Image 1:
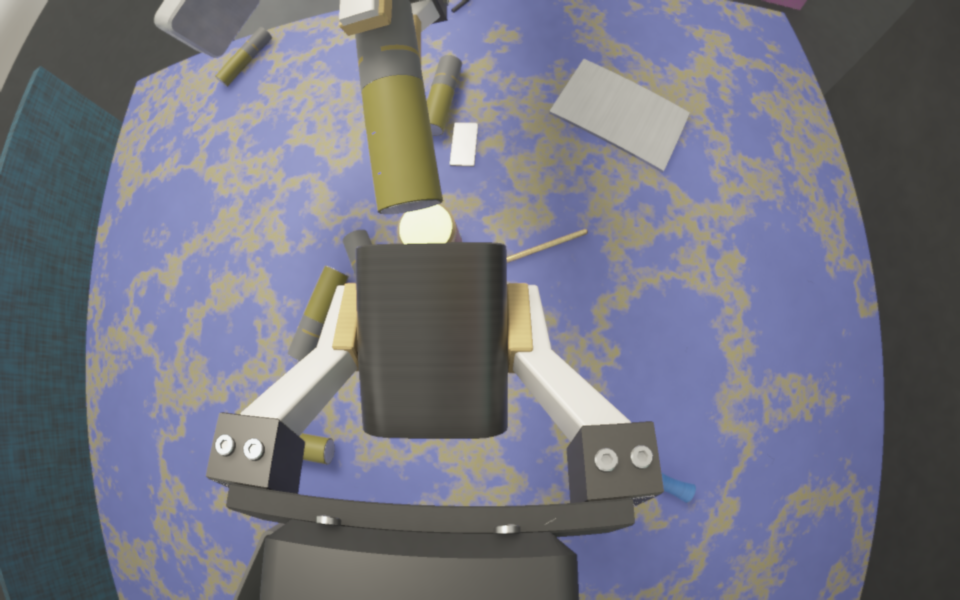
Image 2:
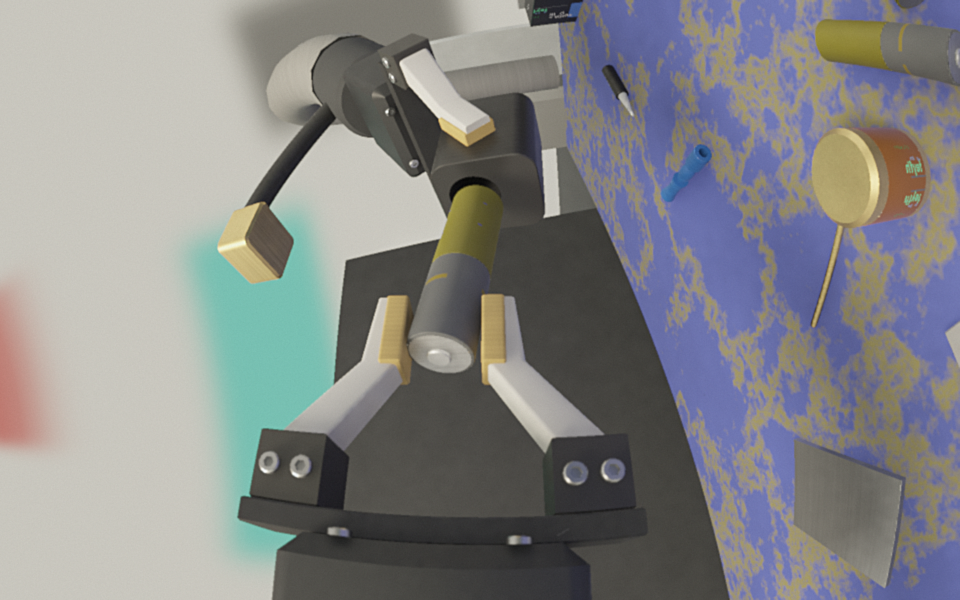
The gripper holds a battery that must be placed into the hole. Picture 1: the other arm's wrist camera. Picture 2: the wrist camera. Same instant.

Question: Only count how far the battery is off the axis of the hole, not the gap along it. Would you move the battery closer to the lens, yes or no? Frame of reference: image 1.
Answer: Yes

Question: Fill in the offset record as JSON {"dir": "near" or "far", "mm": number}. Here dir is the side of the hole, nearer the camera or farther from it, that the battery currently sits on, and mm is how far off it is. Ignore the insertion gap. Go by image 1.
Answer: {"dir": "far", "mm": 4.1}

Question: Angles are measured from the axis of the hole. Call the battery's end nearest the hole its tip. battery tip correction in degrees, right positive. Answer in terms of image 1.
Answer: -9.4

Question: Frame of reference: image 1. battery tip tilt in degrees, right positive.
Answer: 9.4

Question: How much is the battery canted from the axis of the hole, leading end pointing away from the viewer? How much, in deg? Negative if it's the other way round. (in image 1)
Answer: 1.5

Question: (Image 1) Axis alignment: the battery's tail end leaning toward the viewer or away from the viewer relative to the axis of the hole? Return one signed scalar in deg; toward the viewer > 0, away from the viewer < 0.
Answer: 1.5
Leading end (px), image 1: (410, 207)
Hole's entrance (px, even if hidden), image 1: (427, 248)
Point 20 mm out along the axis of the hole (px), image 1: (427, 174)
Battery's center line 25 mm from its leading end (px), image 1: (397, 123)
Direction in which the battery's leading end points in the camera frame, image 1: [0.17, 0.98, 0.09]
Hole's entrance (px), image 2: (475, 196)
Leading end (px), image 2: (478, 206)
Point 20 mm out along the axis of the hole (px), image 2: (470, 233)
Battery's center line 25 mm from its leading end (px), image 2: (466, 251)
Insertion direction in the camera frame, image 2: [0.07, -0.83, 0.55]
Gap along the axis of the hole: 11.5 mm
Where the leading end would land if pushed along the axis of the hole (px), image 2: (480, 185)
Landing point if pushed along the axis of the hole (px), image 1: (410, 249)

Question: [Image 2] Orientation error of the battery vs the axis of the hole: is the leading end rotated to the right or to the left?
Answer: Right
